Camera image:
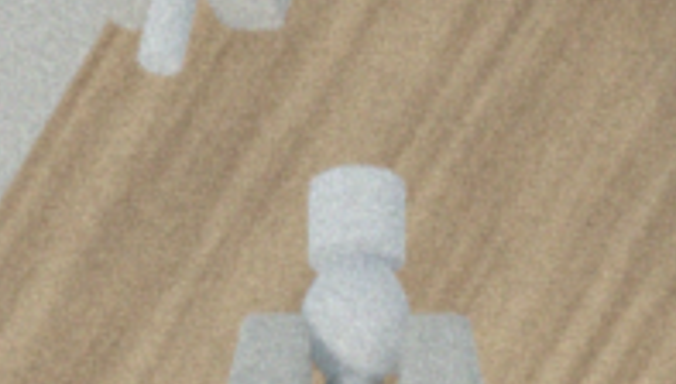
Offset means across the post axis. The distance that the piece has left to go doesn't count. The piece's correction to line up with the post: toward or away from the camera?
Toward

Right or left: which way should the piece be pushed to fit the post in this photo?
It should be pushed to the left.

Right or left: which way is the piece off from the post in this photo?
It's off to the right.

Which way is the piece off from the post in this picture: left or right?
right

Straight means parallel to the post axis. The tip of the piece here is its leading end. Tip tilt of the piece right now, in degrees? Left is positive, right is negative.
+9°

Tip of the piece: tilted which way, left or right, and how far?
9° to the left
